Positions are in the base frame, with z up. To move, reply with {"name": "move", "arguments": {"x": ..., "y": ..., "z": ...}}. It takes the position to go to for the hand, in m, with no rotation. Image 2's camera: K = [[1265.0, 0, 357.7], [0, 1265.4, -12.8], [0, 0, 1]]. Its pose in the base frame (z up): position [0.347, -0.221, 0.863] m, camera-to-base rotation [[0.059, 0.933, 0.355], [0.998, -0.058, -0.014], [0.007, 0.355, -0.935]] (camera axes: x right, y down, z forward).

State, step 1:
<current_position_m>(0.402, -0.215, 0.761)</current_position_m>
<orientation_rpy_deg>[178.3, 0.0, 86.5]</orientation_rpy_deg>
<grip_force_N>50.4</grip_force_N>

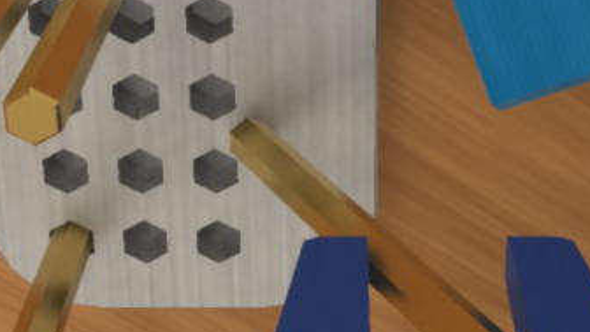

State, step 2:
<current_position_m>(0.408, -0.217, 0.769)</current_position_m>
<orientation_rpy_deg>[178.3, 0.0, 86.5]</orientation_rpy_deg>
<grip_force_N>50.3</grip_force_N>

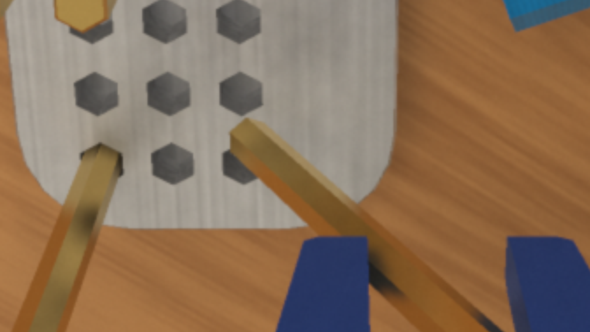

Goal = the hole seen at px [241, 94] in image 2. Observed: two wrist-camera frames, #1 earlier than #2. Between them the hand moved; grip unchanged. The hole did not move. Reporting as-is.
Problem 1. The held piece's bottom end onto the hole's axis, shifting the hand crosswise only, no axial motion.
{"name": "move", "arguments": {"x": 0.407, "y": -0.218, "z": 0.769}}
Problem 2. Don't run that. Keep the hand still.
{"name": "move", "arguments": {"x": 0.408, "y": -0.217, "z": 0.769}}
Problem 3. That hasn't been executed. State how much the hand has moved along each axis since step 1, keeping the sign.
(0.006, -0.002, 0.008)
